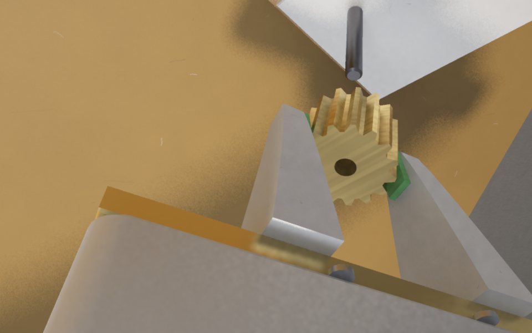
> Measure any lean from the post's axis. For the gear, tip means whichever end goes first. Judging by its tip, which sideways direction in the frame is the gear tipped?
Right

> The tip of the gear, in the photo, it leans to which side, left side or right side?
right

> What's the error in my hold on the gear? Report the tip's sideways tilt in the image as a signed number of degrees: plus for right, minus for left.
4°

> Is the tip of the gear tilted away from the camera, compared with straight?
Yes

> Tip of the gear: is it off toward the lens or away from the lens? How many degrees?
Away from the lens, 18°

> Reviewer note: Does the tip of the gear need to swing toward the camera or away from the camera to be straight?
The tip needs to swing 18° toward the camera.
